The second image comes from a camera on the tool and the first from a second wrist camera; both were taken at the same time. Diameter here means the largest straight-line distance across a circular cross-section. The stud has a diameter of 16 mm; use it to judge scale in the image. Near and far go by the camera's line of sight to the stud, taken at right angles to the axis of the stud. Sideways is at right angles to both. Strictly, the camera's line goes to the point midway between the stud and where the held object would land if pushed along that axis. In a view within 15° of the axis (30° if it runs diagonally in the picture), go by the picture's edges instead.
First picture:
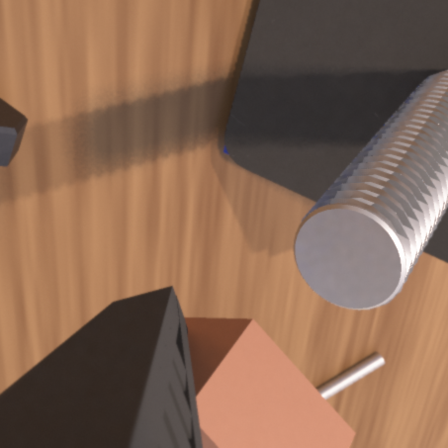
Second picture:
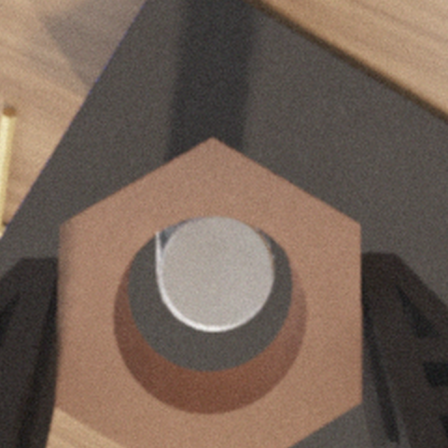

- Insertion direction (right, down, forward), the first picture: [0.40, -0.41, 0.82]
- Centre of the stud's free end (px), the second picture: (217, 272)
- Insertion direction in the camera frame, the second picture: [-0.14, 0.09, 0.99]
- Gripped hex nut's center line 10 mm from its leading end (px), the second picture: (210, 306)
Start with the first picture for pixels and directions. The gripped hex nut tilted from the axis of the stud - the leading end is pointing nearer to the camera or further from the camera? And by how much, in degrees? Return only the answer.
Nearer, 3 degrees
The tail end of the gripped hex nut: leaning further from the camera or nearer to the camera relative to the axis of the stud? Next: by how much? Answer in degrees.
Further, 3 degrees
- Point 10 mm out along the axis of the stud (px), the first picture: (319, 297)
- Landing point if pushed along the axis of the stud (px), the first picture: (325, 278)
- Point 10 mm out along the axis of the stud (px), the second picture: (222, 285)
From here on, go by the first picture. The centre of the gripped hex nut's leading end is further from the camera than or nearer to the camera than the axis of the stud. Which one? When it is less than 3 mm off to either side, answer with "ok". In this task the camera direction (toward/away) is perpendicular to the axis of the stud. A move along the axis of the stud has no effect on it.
Further
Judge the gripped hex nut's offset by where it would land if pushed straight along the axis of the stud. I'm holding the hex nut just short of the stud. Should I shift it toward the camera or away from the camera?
I should shift it toward the camera.
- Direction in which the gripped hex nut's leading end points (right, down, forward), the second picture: [-0.08, 0.10, 0.99]
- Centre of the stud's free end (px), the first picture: (347, 259)
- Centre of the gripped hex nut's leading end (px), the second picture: (210, 286)
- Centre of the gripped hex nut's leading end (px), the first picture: (223, 419)
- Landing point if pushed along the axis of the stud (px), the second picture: (197, 244)
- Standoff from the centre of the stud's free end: 30.7 mm
